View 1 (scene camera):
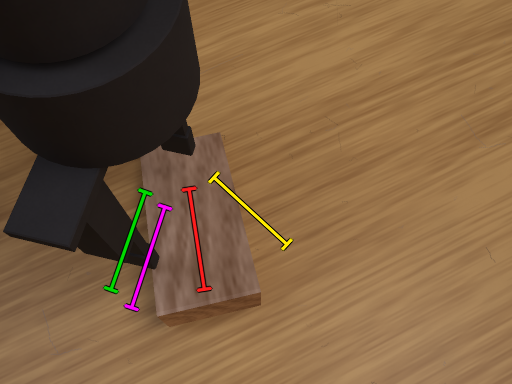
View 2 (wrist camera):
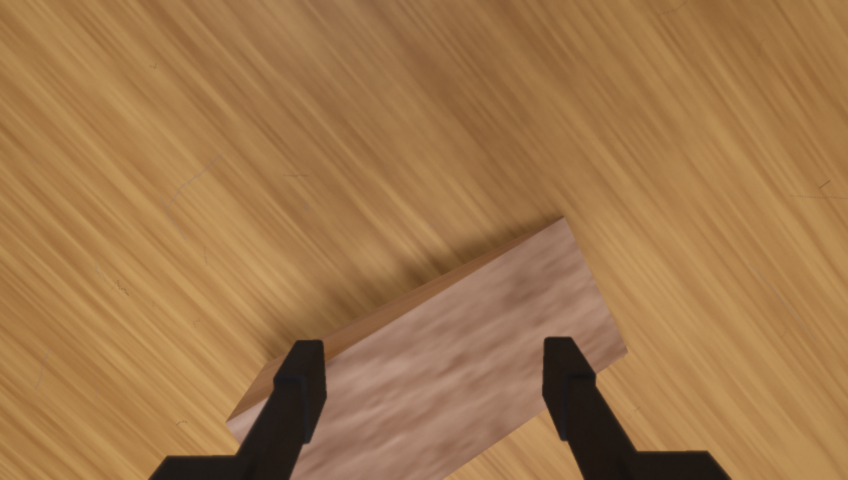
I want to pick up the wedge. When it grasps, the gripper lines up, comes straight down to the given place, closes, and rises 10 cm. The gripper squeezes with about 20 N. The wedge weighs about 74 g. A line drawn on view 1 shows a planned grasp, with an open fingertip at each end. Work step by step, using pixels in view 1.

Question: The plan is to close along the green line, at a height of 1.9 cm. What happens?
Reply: Open fingertips: (110, 289) and (145, 192)
Way in: clear.
The fingers overlap it by 0.1 cm from their tips.
They meet a corner or a slope.
That's too steep for friction to hold.
Answer: It slips out of the fingers as they lift.
